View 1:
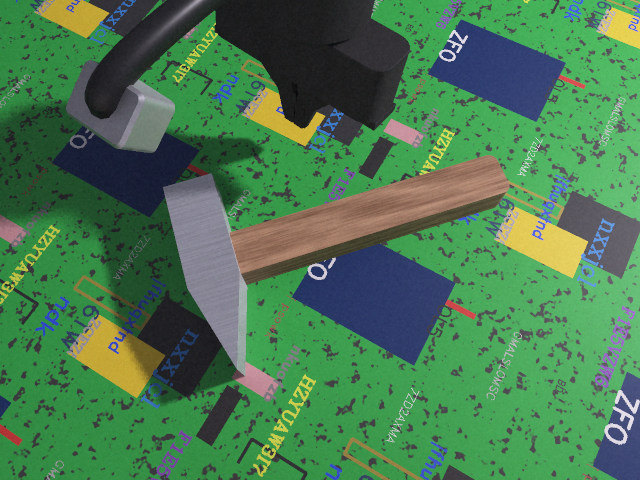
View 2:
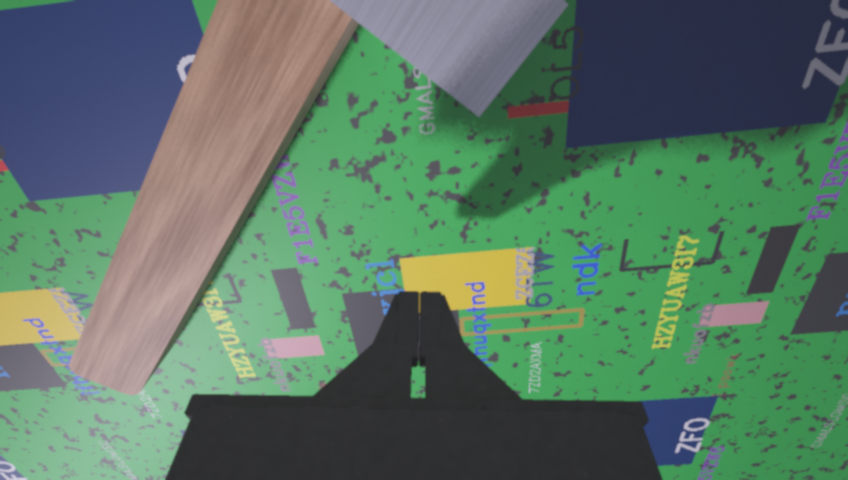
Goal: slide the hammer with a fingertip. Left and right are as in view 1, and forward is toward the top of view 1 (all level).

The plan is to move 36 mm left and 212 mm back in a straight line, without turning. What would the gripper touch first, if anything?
The hammer
